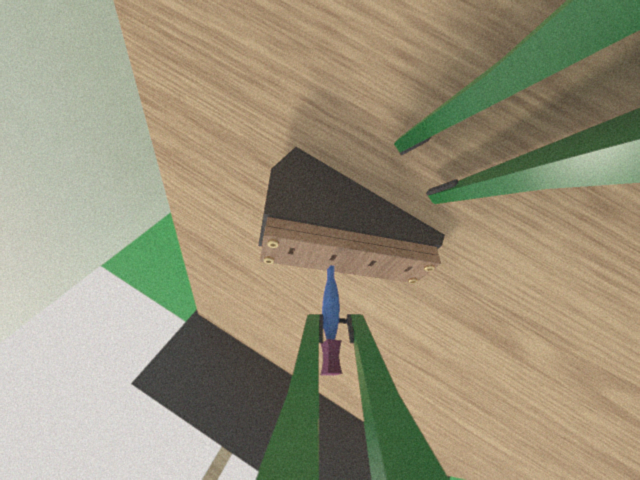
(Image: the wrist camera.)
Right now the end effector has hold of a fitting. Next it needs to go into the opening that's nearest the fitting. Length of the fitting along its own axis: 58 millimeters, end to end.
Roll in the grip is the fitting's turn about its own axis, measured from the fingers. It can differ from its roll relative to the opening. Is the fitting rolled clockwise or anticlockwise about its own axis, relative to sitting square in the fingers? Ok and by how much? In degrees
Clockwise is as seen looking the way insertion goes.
Hard to tell from this view: somewhere between 49 deg clockwise and 7 deg clockwise. A closer look or another angle would help.
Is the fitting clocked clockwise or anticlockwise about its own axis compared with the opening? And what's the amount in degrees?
Unclear from this view: somewhere between 36 deg clockwise and 6 deg anticlockwise. A closer look or another angle would help.
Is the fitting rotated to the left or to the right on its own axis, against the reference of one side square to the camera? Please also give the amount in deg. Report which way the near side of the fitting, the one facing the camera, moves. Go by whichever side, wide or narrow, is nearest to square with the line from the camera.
Unclear from this view: probably between 10 deg left and 32 deg right. A closer look or another angle would help.
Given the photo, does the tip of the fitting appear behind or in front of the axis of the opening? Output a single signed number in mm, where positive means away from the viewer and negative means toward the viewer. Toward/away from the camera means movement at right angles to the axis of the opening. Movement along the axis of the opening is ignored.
-3.0
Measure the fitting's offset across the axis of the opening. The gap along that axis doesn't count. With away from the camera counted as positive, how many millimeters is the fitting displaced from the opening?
-3.0 mm
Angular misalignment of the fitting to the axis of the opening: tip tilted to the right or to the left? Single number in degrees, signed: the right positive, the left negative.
+1
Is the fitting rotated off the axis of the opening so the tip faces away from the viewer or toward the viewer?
Toward
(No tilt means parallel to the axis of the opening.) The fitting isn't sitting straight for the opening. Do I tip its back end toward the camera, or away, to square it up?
Toward
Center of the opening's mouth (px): [333, 257]
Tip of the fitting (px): [330, 267]
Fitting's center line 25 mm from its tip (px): [330, 308]
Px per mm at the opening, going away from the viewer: 0.8
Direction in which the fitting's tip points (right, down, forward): [0.02, -0.86, 0.51]
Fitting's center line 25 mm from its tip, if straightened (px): [331, 307]
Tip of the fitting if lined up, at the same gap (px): [333, 269]
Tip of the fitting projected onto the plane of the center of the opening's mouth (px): [330, 255]
